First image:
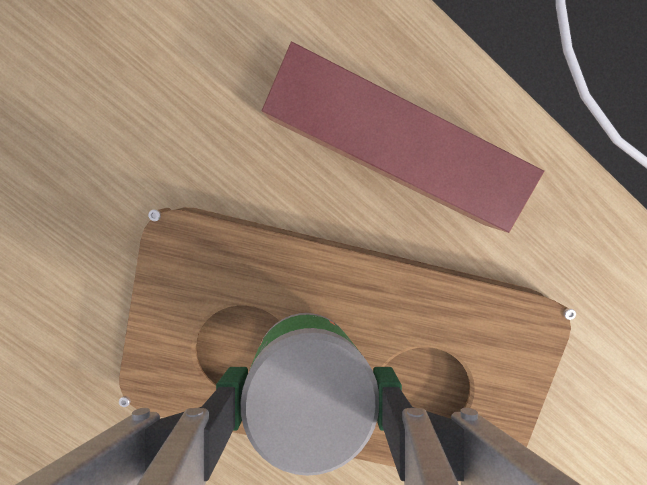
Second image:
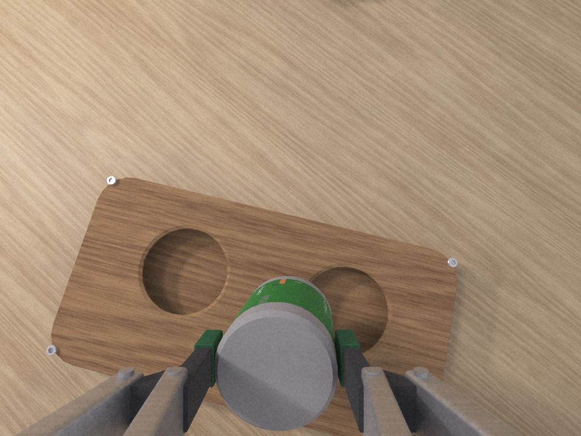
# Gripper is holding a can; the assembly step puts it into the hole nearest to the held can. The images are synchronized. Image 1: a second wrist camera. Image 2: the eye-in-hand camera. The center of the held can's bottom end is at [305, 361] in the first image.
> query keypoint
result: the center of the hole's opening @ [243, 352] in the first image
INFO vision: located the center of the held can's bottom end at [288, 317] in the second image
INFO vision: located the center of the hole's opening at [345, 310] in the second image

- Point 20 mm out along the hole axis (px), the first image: [234, 372]
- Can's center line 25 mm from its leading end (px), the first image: [307, 376]
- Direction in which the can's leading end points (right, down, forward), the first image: [-0.09, 0.06, 0.99]
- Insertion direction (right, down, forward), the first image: [0.00, -0.18, 0.98]
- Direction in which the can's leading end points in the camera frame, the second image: [0.09, -0.06, 0.99]
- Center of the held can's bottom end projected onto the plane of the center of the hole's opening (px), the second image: [288, 315]
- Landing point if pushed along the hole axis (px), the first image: [306, 348]

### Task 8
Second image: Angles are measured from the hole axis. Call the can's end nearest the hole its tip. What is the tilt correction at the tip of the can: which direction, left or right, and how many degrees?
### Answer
Left, 4.9°

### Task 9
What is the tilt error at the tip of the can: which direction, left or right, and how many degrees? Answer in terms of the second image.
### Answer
Right, 4.9°

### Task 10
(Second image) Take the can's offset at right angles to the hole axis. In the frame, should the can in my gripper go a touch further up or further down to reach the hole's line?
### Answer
up

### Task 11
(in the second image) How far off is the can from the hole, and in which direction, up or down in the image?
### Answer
2 mm down

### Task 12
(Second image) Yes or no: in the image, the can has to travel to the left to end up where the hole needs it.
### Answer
No

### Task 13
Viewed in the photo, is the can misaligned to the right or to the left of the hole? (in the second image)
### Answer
Left

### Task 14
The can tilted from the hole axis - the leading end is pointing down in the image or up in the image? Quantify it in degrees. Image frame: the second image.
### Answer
13.9° up

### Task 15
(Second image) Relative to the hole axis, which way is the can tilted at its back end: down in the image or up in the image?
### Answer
Down
